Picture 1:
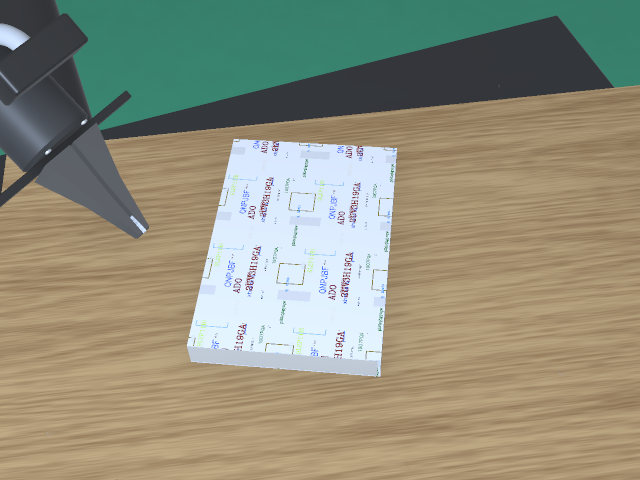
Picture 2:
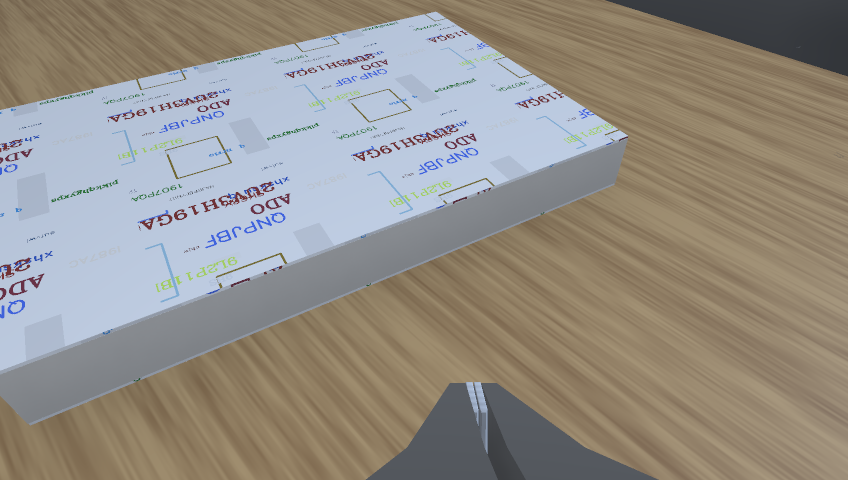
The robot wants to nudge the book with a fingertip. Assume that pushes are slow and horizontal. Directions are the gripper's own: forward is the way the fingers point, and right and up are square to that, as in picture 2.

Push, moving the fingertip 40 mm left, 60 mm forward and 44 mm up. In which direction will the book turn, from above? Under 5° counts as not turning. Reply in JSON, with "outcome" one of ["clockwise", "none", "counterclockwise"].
{"outcome": "none"}

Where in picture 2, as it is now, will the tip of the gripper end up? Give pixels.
(334, 194)

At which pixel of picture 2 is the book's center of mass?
(301, 149)

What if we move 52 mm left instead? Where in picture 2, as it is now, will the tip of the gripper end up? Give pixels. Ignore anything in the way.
(236, 403)
